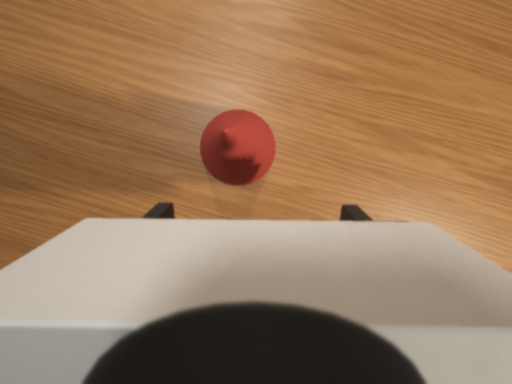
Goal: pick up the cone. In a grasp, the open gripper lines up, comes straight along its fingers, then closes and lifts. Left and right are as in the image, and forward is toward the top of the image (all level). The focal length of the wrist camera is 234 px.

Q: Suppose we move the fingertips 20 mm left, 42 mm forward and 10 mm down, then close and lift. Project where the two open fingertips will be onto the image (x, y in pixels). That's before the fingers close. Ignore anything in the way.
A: (147, 145) and (301, 146)

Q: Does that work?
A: Yes.

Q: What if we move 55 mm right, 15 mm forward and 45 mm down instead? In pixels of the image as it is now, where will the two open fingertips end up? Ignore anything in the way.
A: (269, 187) and (392, 189)

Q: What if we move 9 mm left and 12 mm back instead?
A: (159, 239) and (322, 241)

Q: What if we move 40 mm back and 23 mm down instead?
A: (188, 271) and (325, 272)
